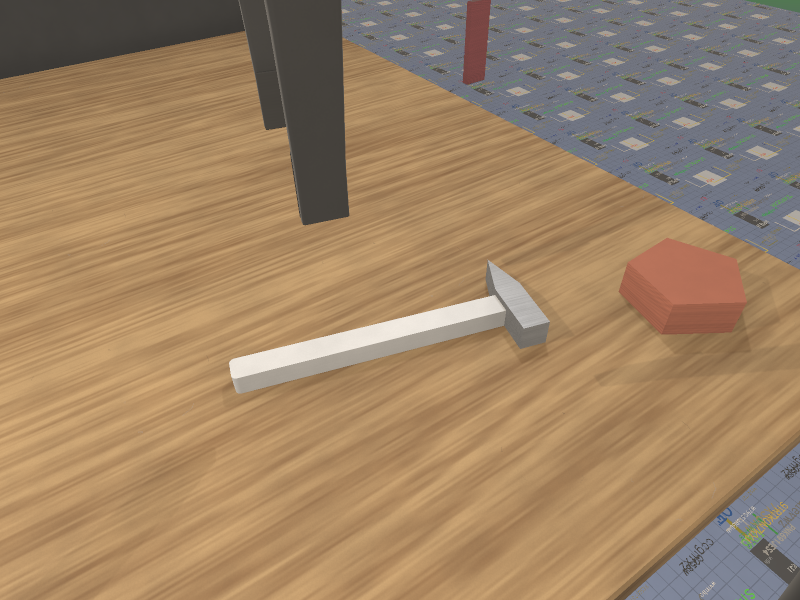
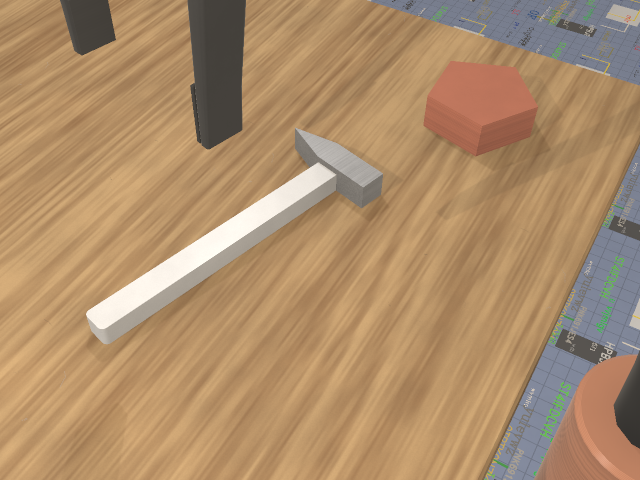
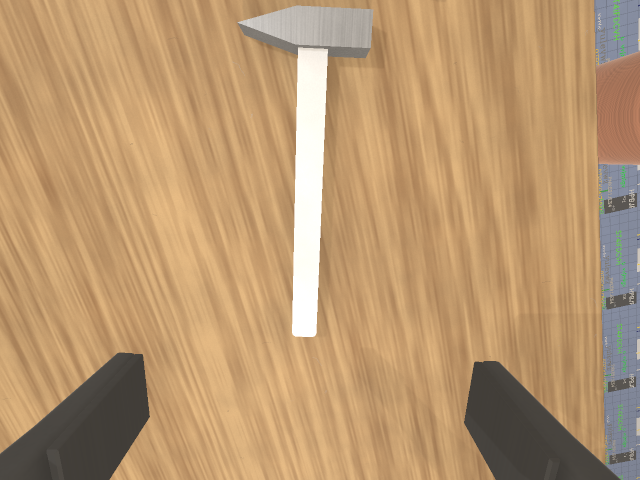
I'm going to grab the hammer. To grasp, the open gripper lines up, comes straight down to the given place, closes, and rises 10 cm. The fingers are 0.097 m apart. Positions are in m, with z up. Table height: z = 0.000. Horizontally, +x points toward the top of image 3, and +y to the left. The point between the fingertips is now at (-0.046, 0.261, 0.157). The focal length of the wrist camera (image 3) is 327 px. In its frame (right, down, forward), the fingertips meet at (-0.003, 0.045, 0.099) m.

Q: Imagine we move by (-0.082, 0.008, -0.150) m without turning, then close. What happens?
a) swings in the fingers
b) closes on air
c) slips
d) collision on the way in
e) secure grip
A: b
